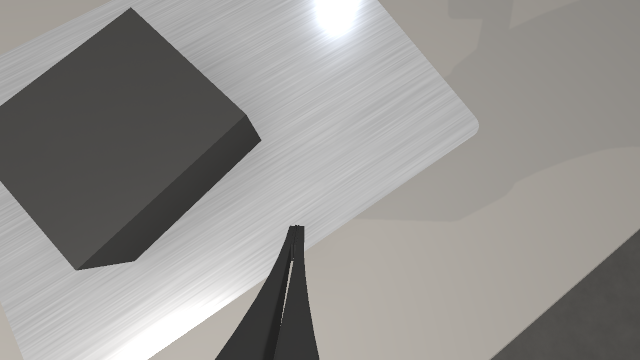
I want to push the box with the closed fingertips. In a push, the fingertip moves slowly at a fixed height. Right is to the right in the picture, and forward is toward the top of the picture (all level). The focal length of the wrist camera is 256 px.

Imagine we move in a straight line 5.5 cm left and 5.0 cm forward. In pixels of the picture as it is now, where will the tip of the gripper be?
(201, 141)

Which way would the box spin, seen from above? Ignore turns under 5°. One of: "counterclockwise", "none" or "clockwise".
counterclockwise

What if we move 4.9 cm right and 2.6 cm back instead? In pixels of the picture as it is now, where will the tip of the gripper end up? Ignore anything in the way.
(392, 284)

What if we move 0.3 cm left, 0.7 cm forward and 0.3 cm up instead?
(291, 218)

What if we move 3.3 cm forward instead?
(298, 170)

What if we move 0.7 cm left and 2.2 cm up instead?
(278, 231)
